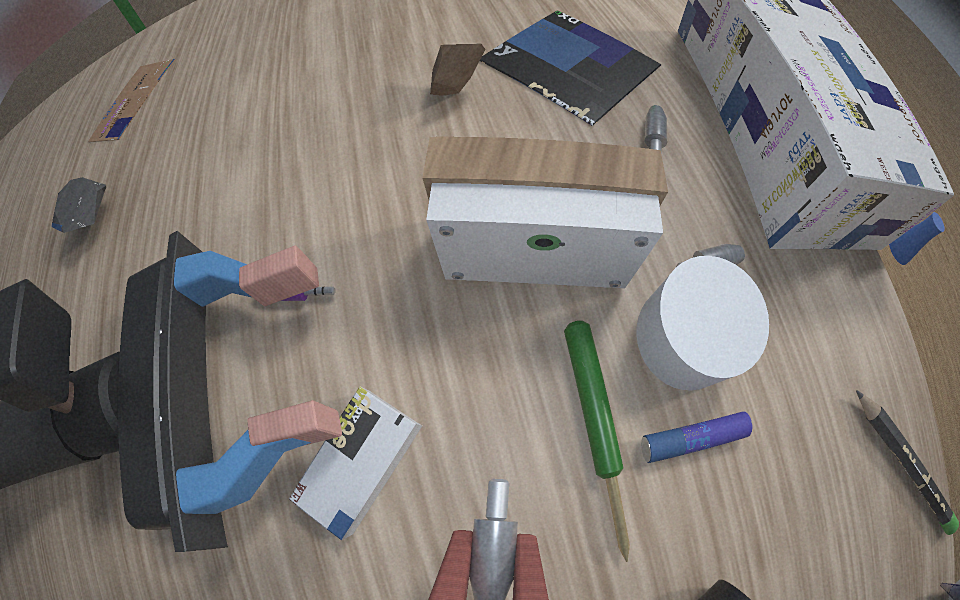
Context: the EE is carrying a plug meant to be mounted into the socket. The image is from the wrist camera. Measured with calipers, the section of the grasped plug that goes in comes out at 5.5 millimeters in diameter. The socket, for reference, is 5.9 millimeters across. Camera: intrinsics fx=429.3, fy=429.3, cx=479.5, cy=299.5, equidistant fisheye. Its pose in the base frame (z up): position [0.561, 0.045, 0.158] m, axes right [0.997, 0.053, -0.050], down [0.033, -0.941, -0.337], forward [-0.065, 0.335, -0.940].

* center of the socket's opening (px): (544, 242)
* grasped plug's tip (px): (499, 479)
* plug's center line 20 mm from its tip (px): (493, 553)
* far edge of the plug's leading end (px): (499, 479)
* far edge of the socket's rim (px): (543, 246)
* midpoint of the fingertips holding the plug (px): (494, 538)
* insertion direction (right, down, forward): [0.07, -0.94, 0.33]
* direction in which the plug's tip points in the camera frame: [0.08, -0.89, 0.46]
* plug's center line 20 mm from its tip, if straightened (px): (493, 552)
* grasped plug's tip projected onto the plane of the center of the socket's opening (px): (513, 232)
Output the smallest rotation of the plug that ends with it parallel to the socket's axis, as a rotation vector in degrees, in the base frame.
[8, 0, 0]
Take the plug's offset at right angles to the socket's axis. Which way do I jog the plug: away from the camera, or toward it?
away
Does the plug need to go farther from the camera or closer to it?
Farther from the camera, by 6.4 mm.
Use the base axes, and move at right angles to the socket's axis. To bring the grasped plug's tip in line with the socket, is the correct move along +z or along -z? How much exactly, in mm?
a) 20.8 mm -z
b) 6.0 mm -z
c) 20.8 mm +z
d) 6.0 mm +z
b
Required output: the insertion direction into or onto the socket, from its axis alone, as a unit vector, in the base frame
[0.02, 1.00, 0.00]
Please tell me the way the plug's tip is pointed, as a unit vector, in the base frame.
[0.02, 0.99, -0.13]
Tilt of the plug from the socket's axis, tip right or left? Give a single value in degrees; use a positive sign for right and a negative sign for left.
0
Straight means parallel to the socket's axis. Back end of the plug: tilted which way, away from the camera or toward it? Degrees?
Toward the camera, 8°
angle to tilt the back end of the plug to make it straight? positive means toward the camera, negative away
-8°
